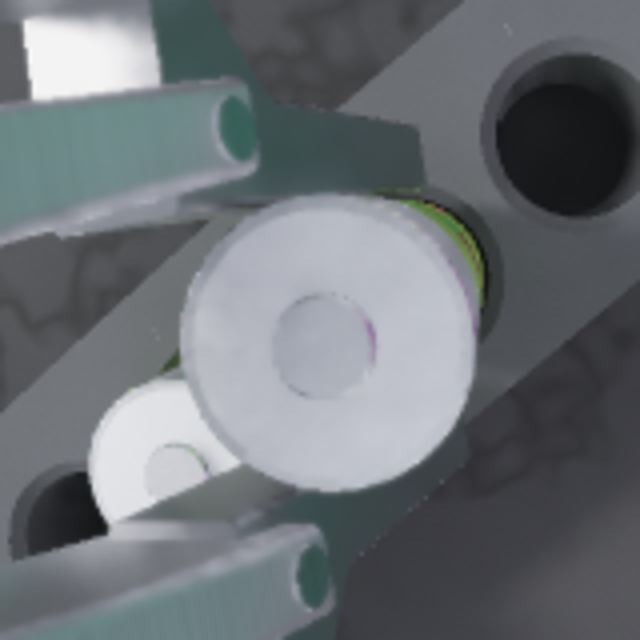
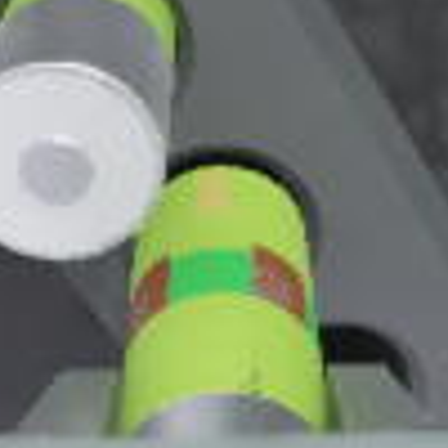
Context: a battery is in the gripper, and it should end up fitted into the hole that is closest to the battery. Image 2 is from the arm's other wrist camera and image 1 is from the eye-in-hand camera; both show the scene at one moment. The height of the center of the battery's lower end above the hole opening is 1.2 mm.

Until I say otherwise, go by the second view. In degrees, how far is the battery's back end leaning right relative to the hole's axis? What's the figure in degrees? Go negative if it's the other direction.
0
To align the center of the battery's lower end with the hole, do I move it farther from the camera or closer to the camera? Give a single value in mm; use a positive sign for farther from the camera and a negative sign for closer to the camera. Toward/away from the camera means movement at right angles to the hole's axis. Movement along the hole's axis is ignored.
0.3
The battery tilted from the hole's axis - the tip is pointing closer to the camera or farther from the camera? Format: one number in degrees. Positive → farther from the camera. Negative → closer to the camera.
0
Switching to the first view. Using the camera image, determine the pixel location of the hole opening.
(406, 280)
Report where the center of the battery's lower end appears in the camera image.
(402, 280)
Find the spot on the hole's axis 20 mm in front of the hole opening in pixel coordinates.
(393, 292)
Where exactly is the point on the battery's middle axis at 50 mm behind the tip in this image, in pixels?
(358, 317)
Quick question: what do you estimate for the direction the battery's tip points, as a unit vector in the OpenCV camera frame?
[0.09, -0.09, 0.99]
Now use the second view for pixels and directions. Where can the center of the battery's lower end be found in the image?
(220, 240)
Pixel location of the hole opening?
(219, 238)
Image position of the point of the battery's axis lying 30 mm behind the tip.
(222, 378)
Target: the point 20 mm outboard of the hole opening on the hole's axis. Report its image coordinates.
(220, 323)
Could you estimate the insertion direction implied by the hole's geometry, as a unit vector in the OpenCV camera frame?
[-0.04, -0.59, 0.81]
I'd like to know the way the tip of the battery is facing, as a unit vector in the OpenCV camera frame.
[-0.04, -0.59, 0.81]
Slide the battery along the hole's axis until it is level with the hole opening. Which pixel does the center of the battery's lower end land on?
(220, 236)
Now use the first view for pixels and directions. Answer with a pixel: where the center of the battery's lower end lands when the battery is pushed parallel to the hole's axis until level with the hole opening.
(403, 279)
